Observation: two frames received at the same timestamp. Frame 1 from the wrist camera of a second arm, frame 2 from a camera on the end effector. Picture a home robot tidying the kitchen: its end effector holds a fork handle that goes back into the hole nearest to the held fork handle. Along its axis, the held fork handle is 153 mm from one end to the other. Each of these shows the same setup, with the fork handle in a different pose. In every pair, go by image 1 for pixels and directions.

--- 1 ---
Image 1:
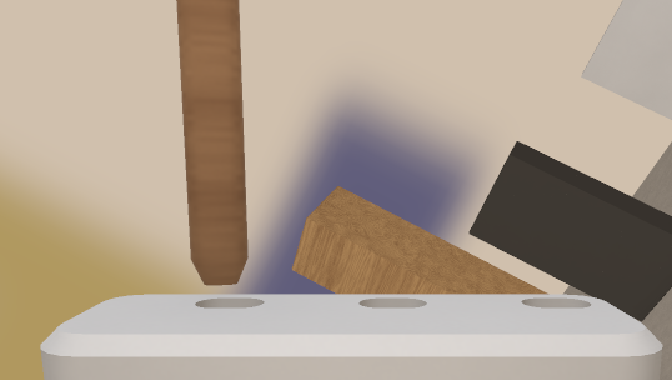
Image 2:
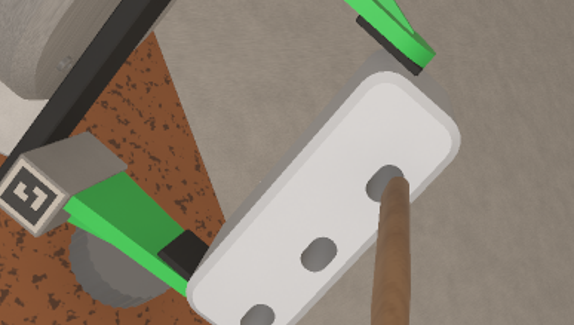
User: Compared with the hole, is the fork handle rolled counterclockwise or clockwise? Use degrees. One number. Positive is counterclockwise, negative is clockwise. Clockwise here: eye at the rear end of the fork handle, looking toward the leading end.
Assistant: 16

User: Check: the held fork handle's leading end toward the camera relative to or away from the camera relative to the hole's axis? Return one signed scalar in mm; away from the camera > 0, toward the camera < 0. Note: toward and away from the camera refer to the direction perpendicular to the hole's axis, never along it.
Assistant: 2.3

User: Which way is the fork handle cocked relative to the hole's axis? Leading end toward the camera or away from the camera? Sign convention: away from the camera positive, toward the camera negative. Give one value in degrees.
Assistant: 0
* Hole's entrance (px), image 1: (229, 303)
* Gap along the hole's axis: 2.8 mm

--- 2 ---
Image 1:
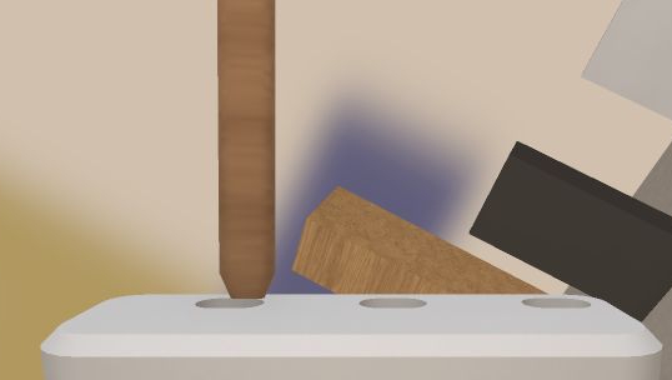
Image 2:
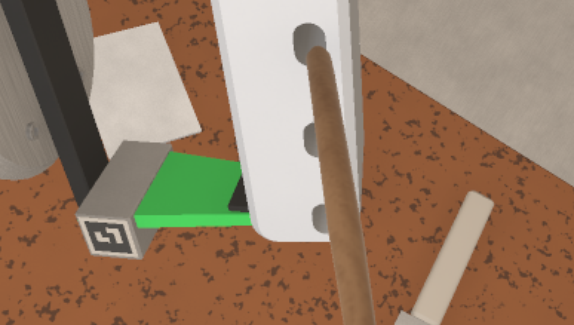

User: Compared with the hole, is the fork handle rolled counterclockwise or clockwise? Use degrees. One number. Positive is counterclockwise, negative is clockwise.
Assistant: 8

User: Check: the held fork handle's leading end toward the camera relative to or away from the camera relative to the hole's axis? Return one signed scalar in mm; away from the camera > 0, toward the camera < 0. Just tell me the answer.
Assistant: 1.3

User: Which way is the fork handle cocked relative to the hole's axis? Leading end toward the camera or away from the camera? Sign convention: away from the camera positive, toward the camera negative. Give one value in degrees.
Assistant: -8
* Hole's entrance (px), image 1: (229, 303)
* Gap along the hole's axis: 0.4 mm
